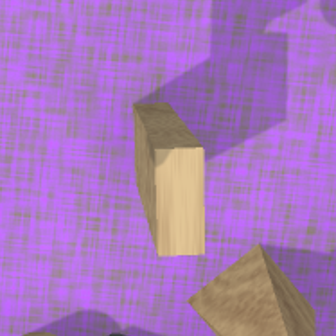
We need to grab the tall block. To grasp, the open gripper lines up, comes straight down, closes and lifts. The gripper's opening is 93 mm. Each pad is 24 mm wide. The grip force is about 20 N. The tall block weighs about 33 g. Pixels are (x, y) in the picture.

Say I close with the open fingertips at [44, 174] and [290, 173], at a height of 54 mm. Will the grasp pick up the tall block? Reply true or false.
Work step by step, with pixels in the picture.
Way in: clear.
The fingers overlap it by 45 mm from their tips.
Width at the pads: 14 mm
Once gripped, the pads press on it head-on.
Weight: about 33 g
Center of mass: [163, 167], 1 mm horizontally from the middle of where it's gripped
The pads can hold that.
Answer: true
